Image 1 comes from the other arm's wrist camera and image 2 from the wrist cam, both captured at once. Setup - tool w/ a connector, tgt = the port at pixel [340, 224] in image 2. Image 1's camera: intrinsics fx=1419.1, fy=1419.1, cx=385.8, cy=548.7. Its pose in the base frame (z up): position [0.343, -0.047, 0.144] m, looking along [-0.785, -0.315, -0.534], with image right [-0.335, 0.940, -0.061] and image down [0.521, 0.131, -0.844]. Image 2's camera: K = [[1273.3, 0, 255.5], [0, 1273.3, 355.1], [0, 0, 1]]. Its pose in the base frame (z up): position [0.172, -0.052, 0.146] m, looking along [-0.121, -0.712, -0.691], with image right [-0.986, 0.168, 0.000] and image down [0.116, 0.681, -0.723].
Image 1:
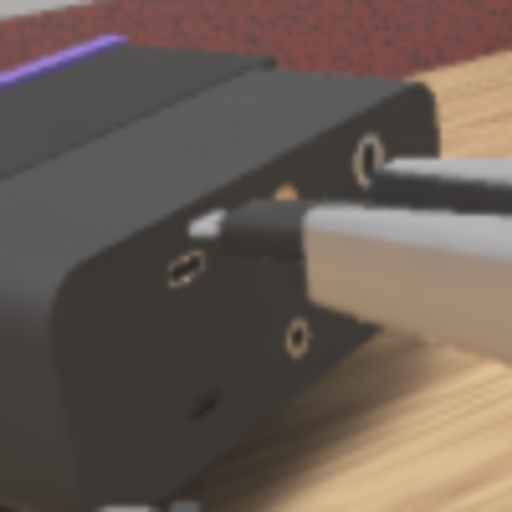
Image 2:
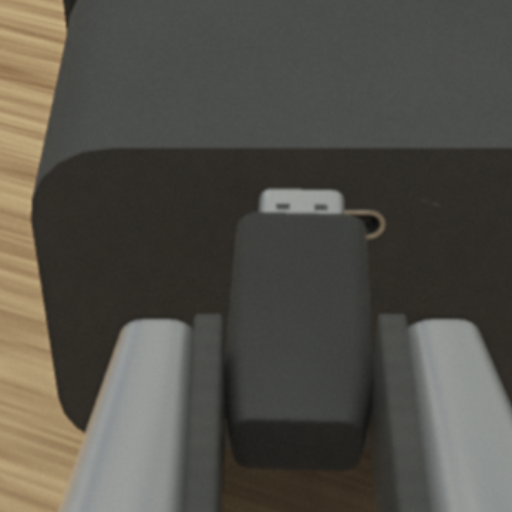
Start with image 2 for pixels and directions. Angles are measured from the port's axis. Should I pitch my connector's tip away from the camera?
No.
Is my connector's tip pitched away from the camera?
Yes.
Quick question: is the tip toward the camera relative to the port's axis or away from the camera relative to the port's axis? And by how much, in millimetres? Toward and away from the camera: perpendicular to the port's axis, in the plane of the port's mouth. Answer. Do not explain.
Toward, 10.5 mm
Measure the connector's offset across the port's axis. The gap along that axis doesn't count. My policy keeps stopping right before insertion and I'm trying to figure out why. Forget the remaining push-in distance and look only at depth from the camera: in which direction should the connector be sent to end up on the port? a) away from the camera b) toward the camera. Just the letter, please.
a
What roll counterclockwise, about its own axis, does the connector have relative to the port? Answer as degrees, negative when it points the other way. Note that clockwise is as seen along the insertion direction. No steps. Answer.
0
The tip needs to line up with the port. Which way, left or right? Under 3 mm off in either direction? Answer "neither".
Right
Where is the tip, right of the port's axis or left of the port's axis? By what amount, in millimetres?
Left, 3.9 mm
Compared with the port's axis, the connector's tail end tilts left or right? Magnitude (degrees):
Left, 2°
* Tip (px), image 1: x=205, y=225
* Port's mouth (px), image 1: x=185, y=268
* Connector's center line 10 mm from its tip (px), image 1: x=255, y=228
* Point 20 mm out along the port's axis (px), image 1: x=286, y=284
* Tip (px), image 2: x=301, y=199
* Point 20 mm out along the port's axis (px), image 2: x=350, y=350
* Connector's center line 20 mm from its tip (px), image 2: x=299, y=322
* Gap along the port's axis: 9.1 mm
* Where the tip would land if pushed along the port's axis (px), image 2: x=299, y=147
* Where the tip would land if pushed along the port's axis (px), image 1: x=159, y=218
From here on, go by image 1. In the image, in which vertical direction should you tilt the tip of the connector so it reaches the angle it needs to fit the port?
Up
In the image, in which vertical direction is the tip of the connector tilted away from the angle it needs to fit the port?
Down
